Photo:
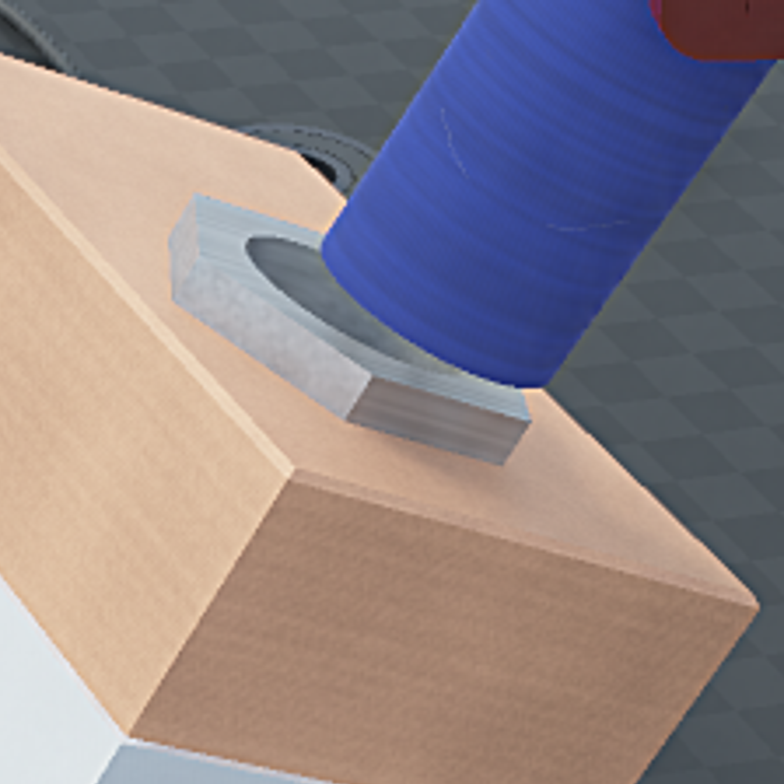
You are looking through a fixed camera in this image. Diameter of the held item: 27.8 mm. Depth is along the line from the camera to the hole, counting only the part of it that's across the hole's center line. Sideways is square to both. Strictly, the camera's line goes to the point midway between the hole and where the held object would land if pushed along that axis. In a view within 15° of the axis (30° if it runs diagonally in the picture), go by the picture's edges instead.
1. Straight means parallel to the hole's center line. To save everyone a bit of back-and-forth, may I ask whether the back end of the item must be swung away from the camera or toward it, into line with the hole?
Away

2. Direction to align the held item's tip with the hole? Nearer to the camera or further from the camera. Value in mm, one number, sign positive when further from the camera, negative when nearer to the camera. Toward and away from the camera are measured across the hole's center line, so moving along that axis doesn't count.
15

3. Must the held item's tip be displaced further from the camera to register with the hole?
Yes

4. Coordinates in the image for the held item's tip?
(436, 309)

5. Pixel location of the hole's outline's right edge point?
(472, 369)

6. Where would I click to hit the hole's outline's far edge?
(377, 278)

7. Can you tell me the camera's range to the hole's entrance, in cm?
43.9 cm

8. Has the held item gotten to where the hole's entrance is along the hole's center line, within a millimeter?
No

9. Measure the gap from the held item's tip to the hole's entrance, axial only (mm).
7 mm

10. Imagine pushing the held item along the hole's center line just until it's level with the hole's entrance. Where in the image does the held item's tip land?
(398, 369)
